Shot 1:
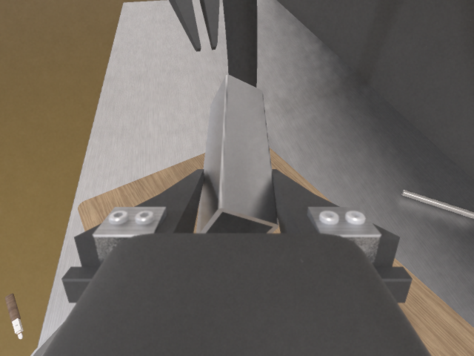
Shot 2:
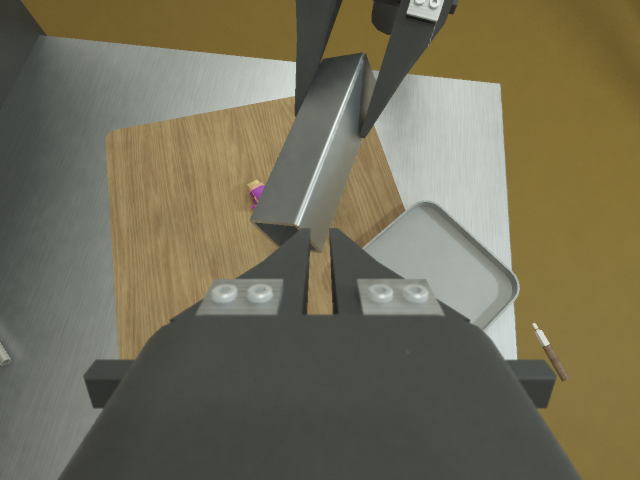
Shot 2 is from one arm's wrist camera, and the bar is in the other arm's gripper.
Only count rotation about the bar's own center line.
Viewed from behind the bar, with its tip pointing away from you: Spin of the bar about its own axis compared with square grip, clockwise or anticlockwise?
clockwise
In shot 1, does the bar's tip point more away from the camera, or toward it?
away
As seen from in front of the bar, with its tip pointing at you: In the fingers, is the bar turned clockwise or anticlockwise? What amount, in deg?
anticlockwise, 26.9°
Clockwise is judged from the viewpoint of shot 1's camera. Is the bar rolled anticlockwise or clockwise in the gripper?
clockwise
